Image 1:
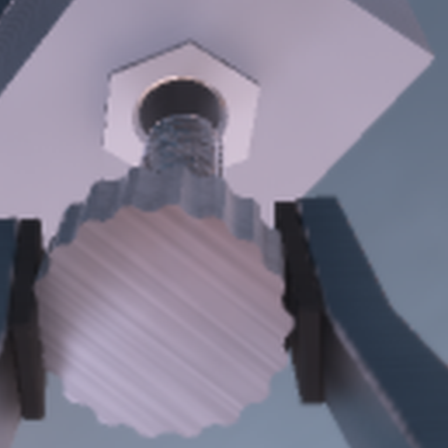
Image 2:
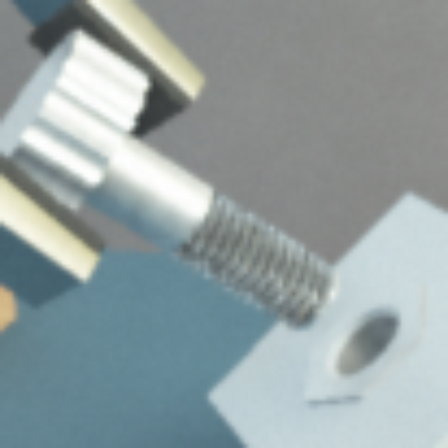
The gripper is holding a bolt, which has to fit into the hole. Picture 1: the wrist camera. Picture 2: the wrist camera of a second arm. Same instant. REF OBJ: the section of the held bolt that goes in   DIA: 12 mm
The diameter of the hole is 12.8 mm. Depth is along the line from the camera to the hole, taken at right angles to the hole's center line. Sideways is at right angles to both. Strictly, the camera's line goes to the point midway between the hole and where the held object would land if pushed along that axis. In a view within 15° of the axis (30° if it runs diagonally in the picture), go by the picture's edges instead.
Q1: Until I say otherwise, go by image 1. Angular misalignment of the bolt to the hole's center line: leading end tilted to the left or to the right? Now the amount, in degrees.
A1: 5° right
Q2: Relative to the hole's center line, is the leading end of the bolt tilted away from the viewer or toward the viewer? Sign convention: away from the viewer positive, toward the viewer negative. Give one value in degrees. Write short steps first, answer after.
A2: If it were straight, the bolt would be seen about 33° from end-on
It's seen about 22° from end-on
Its tail end leans 33 - 22 = 11° toward the viewer, so its leading end points away from the viewer
Answer: +11
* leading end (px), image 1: [184, 149]
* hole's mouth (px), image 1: [180, 118]
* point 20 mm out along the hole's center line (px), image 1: [189, 191]
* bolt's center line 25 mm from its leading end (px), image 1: [174, 220]
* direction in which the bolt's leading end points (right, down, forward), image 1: [0.16, -0.31, 0.94]
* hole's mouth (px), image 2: [362, 341]
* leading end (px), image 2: [317, 301]
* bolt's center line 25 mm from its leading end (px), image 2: [183, 216]
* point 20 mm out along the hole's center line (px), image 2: [280, 258]
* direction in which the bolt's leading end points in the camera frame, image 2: [0.76, 0.50, 0.42]
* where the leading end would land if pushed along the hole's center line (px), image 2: [359, 342]
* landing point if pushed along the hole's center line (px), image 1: [179, 113]
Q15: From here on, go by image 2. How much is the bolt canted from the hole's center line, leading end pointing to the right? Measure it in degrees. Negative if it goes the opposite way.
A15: +12
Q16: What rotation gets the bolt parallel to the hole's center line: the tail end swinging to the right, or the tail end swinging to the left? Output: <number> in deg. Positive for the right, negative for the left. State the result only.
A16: +12
